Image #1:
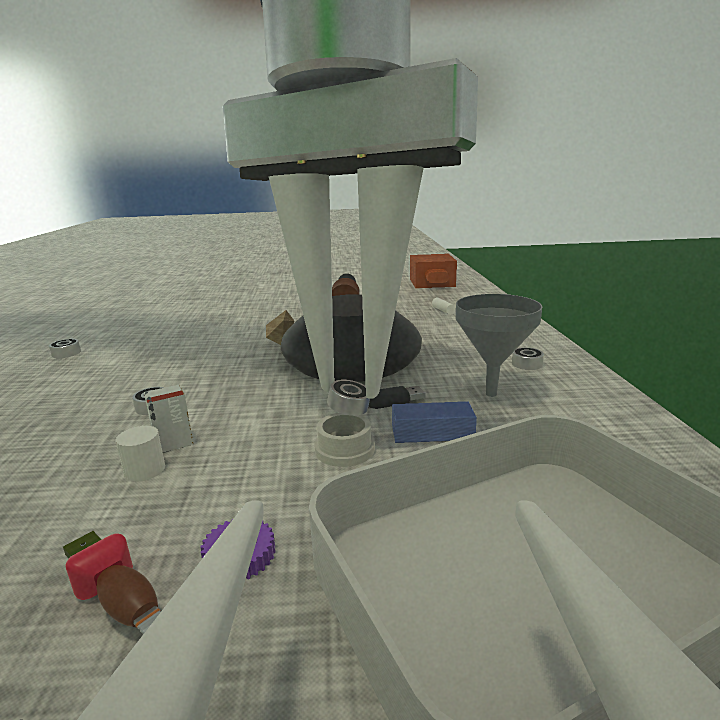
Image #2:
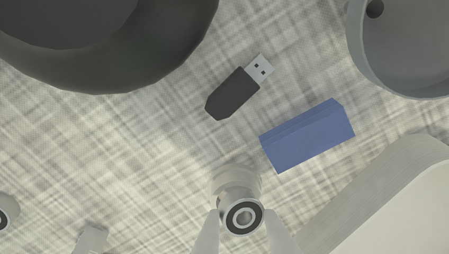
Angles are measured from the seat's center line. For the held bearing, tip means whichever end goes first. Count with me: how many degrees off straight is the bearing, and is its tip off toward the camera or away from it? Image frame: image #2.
4 degrees, away from the camera.
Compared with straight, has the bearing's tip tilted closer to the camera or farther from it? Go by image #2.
Farther from the camera.
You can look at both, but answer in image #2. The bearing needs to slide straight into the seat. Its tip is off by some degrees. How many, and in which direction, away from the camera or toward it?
4 degrees, away from the camera.
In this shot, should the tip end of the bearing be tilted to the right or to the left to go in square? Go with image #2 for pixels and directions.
It should be tilted to the right.
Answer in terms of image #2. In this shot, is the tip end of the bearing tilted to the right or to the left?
It's tilted to the left.
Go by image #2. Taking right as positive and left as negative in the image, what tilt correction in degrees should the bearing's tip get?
13°
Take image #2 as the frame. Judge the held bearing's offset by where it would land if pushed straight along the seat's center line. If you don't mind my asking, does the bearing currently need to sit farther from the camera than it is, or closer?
farther
